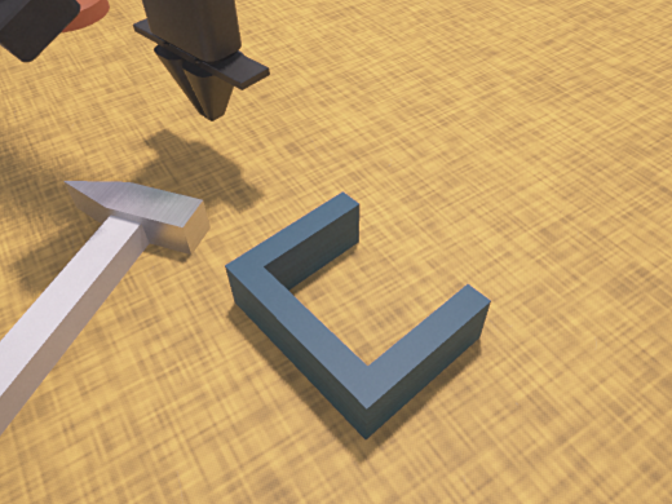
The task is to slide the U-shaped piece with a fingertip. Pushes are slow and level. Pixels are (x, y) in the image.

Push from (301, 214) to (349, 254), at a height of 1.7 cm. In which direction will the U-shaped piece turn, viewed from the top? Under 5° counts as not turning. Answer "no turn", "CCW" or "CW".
CW
